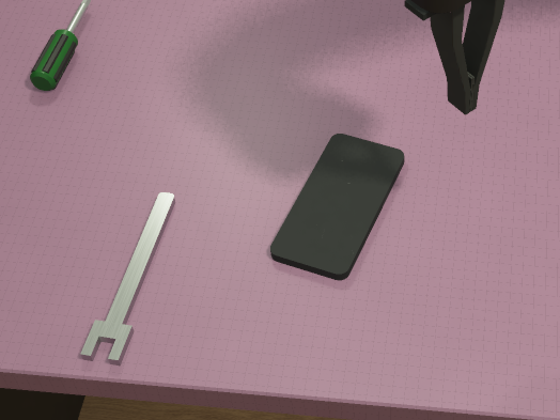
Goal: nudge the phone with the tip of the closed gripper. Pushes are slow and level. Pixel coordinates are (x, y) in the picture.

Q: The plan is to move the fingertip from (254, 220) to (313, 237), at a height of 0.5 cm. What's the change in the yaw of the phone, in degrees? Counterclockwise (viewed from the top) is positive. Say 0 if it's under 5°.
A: 23
